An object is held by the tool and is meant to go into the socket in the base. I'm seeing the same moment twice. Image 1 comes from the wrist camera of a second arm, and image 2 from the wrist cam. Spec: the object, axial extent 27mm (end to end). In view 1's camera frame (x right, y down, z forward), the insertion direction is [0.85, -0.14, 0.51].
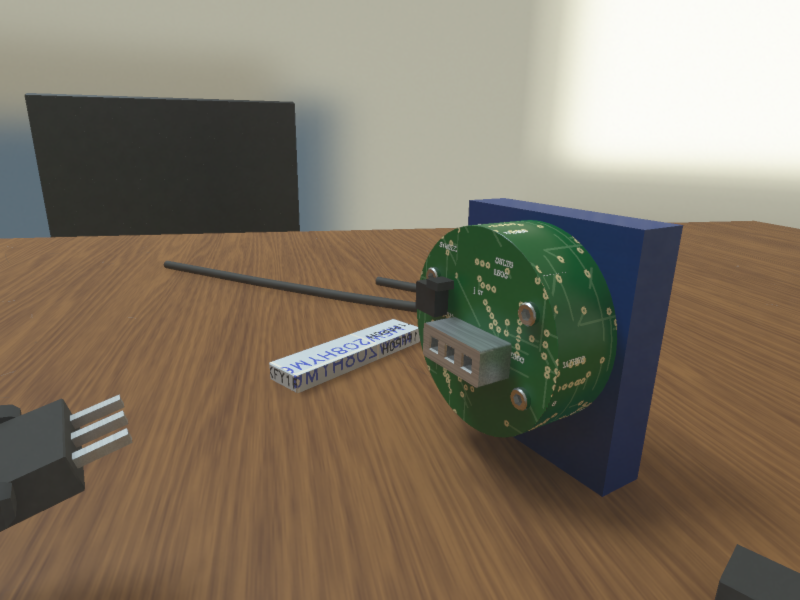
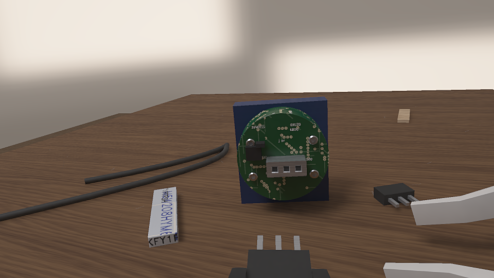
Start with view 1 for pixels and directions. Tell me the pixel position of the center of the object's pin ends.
(125, 417)
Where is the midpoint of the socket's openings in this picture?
(449, 353)
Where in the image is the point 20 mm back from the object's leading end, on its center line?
(24, 462)
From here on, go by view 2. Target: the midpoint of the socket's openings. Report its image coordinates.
(286, 169)
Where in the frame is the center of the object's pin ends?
(278, 237)
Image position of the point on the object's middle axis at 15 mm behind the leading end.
(278, 265)
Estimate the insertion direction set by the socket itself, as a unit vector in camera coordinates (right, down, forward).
[0.08, -0.28, 0.96]
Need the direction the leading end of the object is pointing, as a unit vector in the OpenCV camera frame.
[0.06, -0.51, 0.86]
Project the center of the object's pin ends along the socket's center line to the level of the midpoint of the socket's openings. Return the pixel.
(277, 168)
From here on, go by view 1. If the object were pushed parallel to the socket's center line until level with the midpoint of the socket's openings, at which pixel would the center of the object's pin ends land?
(436, 345)
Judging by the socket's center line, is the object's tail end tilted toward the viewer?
no
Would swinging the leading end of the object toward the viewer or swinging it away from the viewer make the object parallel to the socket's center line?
away
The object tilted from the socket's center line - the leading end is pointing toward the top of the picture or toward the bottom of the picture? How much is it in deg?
up, 12.7°
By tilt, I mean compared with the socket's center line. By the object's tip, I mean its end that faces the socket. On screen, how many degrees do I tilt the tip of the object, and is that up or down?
12.7°, down
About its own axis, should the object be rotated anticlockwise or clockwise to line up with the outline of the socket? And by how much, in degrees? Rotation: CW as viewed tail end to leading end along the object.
anticlockwise, 2.2°
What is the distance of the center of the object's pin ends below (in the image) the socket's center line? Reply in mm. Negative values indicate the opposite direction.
-3.3
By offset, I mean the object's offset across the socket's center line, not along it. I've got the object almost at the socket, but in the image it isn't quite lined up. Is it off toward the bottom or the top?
top
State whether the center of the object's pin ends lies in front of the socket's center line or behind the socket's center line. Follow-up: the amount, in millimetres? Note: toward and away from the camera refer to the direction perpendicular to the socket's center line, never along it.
behind, 5.4 mm
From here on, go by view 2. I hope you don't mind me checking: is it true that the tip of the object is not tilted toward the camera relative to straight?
No
